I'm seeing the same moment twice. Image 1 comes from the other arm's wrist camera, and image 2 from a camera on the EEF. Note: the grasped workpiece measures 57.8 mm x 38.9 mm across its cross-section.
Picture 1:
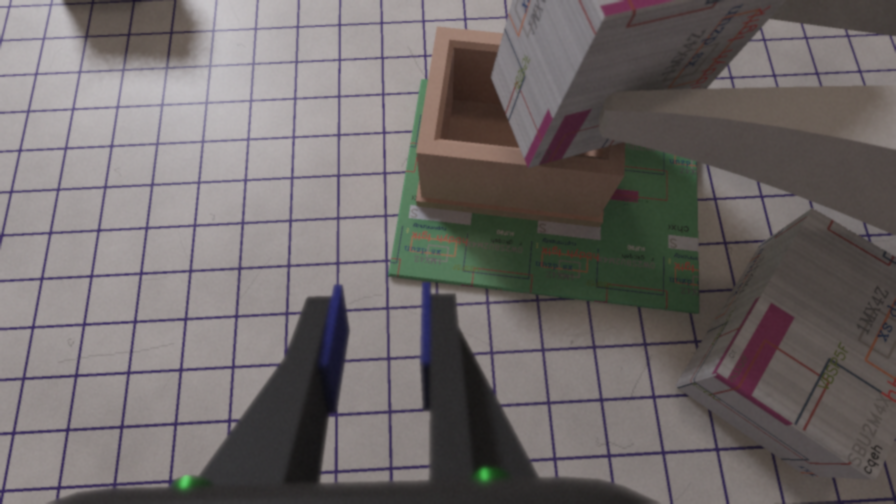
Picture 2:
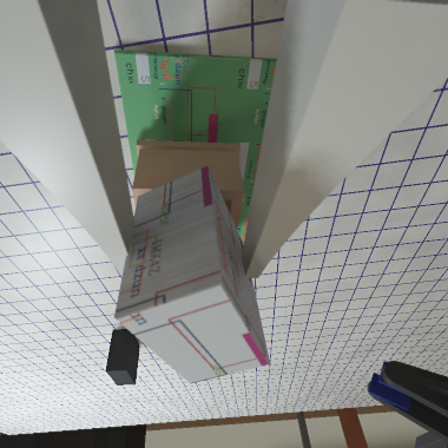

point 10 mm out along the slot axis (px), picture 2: (189, 254)
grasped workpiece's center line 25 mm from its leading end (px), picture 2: (198, 253)
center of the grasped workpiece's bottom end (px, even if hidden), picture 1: (580, 104)
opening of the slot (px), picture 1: (525, 97)
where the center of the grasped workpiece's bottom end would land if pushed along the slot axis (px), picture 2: (196, 217)

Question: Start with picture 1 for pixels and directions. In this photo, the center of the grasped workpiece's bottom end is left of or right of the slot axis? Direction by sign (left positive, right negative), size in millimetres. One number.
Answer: -20

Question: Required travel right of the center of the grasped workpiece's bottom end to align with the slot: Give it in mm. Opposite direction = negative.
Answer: -20

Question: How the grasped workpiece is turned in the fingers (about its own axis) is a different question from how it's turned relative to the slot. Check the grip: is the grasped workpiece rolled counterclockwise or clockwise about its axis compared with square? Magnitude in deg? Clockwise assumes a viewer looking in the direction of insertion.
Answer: 26 degrees counterclockwise
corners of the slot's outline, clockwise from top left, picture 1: (453, 44), (607, 59), (603, 154), (439, 136)
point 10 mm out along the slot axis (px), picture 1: (529, 81)
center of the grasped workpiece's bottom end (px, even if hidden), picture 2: (196, 224)
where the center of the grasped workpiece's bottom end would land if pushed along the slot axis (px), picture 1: (577, 112)

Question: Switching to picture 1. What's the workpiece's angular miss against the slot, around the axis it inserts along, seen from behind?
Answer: 26 degrees counterclockwise

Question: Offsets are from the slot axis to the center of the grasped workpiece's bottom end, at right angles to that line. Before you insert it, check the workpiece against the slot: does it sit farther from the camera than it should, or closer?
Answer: Closer

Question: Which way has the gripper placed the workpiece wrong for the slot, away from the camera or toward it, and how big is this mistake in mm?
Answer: Toward the camera, 1 mm.
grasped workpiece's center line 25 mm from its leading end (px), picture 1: (603, 63)
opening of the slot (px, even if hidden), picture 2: (189, 242)

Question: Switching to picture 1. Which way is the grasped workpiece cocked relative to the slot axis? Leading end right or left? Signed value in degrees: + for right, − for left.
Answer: -6

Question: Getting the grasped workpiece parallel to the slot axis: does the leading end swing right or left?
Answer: right

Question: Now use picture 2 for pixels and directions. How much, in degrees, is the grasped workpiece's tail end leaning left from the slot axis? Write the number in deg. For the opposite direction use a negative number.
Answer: -1
